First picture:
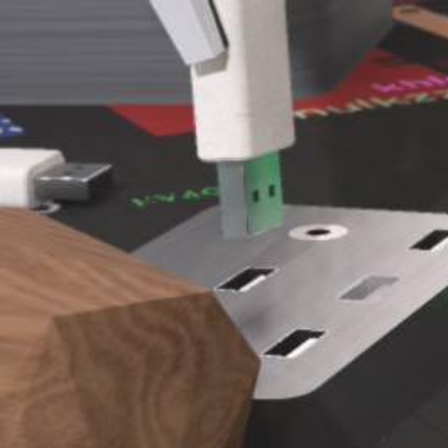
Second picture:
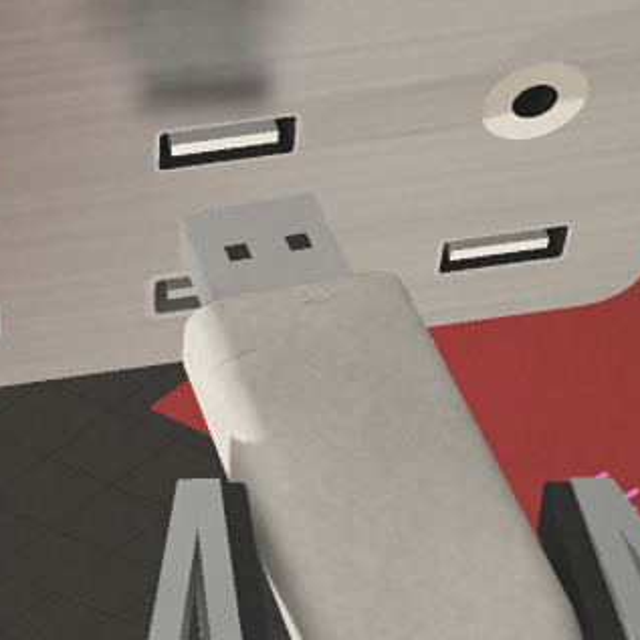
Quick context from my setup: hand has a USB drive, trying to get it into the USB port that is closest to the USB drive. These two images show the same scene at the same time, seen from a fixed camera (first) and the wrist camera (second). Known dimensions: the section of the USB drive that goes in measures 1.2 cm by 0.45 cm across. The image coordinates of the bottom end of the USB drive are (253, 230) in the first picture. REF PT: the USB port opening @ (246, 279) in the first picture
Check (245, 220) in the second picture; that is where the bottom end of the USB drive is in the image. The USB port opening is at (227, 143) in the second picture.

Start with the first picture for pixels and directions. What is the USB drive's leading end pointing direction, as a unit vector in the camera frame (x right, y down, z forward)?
[0.09, 0.97, 0.24]
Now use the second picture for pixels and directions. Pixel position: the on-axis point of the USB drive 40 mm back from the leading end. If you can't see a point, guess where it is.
(418, 597)
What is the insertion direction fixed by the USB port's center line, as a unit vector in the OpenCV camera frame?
[-0.12, -0.72, 0.69]
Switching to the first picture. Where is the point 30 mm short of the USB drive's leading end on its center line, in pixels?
(238, 32)
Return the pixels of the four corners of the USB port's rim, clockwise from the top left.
(215, 289), (249, 267), (277, 269), (243, 291)
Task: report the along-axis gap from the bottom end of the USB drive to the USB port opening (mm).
8 mm
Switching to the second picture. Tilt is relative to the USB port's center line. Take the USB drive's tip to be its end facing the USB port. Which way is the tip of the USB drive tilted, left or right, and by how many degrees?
Left, 5.6 degrees
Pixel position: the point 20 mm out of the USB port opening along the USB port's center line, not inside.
(281, 317)
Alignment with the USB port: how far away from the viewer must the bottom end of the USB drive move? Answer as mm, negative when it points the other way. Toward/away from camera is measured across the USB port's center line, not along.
-2
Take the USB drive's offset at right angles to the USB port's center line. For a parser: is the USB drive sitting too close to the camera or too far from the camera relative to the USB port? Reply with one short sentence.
It is too far from the camera.
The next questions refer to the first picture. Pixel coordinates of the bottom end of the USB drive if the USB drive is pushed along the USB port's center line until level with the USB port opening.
(256, 280)
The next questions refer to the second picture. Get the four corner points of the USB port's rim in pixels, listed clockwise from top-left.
(159, 133), (296, 115), (293, 152), (158, 170)
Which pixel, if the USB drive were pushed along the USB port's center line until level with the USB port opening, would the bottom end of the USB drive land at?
(225, 155)
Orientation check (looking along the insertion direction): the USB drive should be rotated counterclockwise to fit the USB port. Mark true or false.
True
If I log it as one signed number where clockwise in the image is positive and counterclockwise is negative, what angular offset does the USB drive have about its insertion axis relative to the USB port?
2.4°
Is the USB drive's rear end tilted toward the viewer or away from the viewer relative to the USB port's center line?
toward
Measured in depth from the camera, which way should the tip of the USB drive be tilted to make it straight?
Toward the camera
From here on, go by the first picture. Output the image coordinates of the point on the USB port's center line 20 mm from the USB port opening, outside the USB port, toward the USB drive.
(239, 151)
